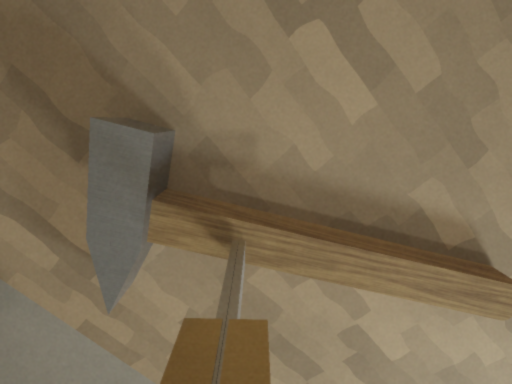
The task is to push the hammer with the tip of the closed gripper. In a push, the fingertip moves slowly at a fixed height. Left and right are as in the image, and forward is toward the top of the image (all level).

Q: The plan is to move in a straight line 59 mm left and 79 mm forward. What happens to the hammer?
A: It slides, and turns counterclockwise by about 15° (seen from above).
